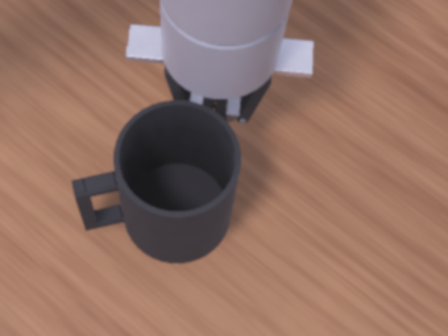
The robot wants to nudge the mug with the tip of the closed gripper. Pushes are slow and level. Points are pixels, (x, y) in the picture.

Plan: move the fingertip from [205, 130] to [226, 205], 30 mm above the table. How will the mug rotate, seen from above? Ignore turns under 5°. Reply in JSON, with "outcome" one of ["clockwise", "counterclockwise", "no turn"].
{"outcome": "clockwise"}
